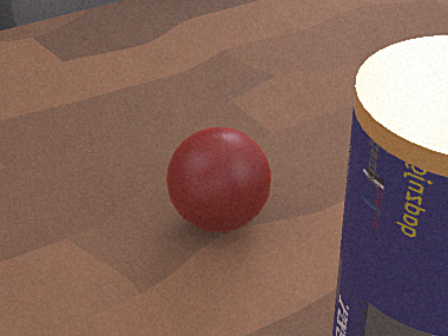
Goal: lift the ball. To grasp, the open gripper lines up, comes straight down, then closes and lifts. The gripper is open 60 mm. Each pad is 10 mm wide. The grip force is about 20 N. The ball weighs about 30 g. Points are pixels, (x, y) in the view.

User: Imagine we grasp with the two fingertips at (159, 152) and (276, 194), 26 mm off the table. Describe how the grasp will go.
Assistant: It's held firmly, and lifts cleanly.
